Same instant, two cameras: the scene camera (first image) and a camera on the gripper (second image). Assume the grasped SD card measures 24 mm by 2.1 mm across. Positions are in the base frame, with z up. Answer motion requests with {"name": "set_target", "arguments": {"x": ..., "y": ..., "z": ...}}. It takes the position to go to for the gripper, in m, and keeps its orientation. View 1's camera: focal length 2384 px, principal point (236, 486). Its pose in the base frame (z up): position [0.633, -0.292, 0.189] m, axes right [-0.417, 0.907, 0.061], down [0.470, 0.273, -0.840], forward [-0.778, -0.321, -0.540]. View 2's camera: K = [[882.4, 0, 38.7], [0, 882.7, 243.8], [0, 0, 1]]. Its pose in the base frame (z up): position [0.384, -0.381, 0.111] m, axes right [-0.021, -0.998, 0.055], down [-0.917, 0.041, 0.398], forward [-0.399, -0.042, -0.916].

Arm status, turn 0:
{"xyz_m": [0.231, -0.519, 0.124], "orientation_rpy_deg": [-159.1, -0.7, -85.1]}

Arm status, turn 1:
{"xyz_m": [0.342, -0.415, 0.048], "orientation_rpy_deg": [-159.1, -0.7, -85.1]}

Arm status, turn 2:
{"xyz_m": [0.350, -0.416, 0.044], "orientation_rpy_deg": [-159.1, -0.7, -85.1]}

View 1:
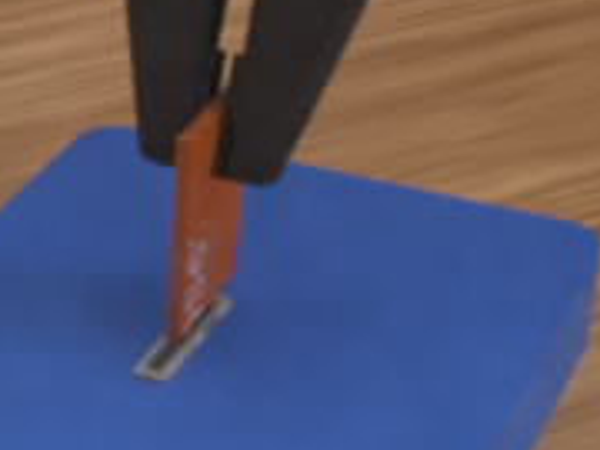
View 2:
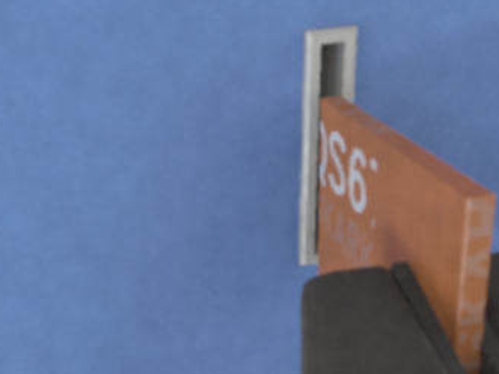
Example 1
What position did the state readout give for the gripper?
[0.350, -0.416, 0.044]

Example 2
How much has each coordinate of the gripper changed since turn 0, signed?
[0.119, 0.103, -0.080]

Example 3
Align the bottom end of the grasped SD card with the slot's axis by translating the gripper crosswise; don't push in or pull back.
{"name": "set_target", "arguments": {"x": 0.355, "y": -0.416, "z": 0.044}}
